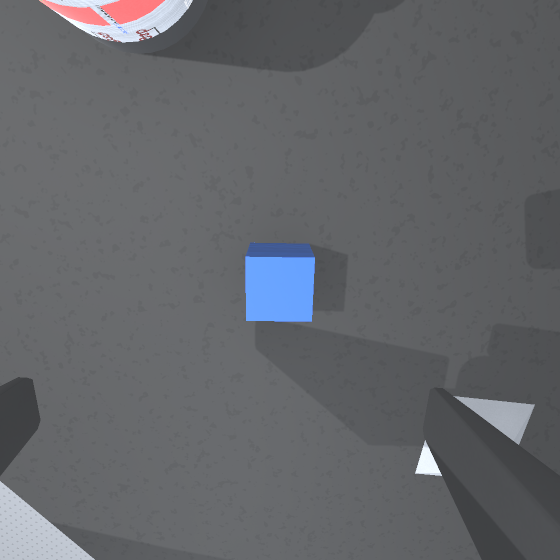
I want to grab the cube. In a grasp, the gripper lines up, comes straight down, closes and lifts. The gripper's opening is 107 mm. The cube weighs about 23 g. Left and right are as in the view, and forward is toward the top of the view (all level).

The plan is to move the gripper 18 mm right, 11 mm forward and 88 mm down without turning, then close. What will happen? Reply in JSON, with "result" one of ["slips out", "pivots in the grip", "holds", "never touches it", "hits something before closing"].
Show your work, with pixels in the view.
Open fingertips: (181, 271) and (395, 277)
Their height above the table: 4 mm
Way in: clear.
The fingers overlap it by 25 mm from their tips.
Width at the pads: 29 mm
Once gripped, the pads press on it head-on.
Weight: about 23 g
Center of mass: (279, 280), 1 mm horizontally from the middle of where it's gripped
The pads can hold that.
Answer: {"result": "holds"}
